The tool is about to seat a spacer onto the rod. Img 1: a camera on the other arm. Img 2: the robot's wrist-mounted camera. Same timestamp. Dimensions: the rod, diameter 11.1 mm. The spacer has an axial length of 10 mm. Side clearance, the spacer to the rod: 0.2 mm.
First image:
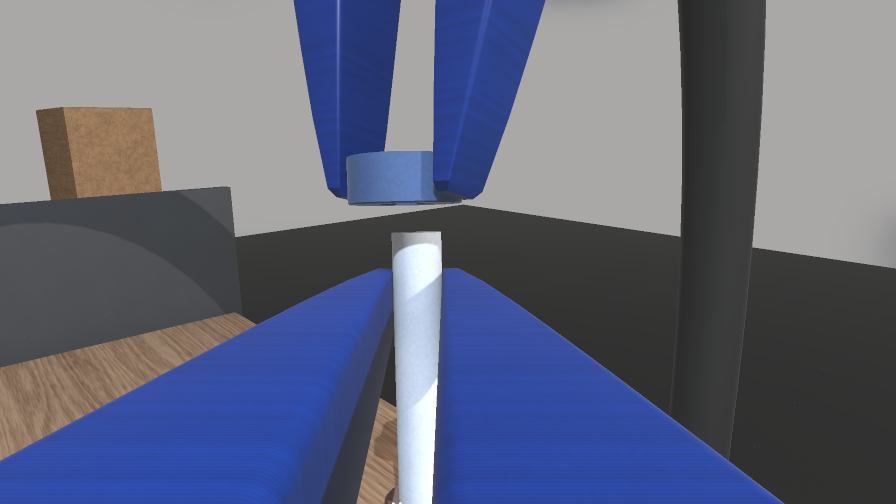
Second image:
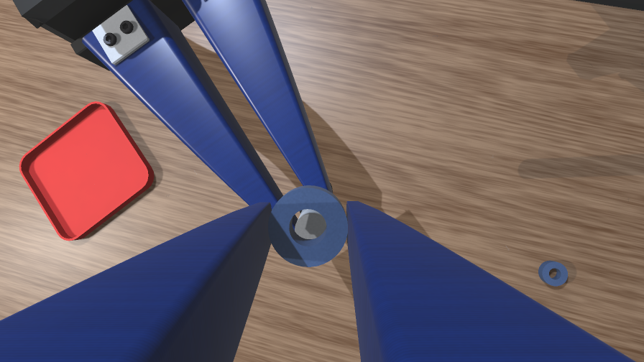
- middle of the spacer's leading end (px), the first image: (405, 204)
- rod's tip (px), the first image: (416, 232)
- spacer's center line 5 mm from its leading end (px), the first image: (404, 181)
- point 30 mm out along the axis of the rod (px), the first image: (412, 96)
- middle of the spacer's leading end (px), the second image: (309, 222)
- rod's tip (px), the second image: (310, 229)
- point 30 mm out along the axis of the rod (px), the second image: (305, 251)
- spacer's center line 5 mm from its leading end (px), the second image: (308, 224)
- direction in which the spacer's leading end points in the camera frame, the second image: [0.02, -0.07, 1.00]
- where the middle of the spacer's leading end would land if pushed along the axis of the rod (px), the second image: (310, 219)
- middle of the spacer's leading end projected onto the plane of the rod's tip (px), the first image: (406, 232)
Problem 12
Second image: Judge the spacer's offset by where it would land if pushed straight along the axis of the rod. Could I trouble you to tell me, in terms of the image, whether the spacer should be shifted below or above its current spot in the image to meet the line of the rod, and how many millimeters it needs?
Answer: Below, 3.8 mm
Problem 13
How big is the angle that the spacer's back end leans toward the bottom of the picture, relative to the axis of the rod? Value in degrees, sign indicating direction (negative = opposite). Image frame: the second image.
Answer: 0
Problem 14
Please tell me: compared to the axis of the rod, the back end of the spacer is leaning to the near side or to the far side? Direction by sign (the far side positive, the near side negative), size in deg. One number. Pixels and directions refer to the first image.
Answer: 0
